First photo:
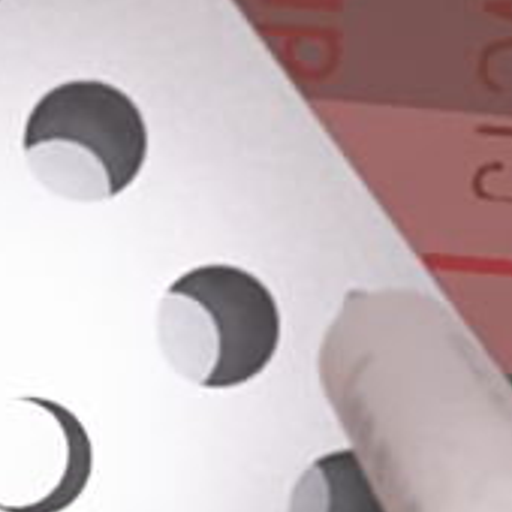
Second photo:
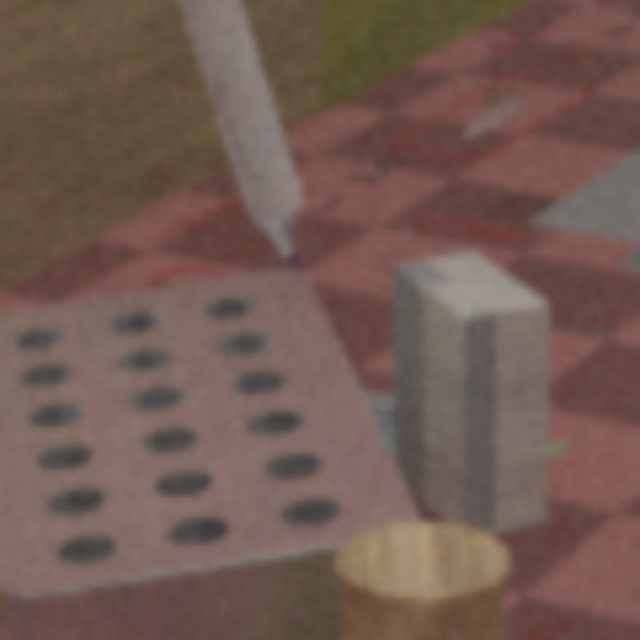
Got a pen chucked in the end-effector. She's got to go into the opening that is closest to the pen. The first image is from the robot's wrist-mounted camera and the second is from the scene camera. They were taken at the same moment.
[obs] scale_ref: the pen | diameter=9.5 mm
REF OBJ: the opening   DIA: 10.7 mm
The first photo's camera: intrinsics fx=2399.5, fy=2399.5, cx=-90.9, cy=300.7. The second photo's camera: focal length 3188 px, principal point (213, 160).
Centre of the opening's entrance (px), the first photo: (217, 325)
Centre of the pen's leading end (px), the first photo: (352, 296)
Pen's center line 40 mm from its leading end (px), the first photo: (485, 510)
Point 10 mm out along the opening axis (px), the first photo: (232, 320)
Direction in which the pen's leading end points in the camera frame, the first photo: [0.00, -0.29, 0.96]
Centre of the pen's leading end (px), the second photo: (294, 265)
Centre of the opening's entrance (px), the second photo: (292, 466)
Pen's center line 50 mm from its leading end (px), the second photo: (221, 37)
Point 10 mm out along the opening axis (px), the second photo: (286, 414)
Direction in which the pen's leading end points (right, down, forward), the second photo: [0.25, 0.76, 0.59]
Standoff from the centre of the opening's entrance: 3.86 cm
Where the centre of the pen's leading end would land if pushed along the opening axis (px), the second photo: (317, 468)
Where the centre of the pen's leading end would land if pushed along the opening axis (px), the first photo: (273, 321)

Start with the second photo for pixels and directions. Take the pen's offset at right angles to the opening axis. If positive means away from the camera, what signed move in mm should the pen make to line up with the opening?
+1.9 mm

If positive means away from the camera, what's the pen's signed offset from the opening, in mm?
-1.9 mm

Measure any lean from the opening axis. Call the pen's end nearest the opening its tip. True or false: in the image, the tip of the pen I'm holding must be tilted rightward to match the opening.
False

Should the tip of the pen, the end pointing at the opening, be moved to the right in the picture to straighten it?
No

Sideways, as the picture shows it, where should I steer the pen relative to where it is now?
Further left

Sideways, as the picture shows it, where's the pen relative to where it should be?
Too far right

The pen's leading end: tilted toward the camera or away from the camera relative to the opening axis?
Away

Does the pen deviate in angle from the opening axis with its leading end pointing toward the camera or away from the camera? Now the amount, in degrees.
Away, 18°
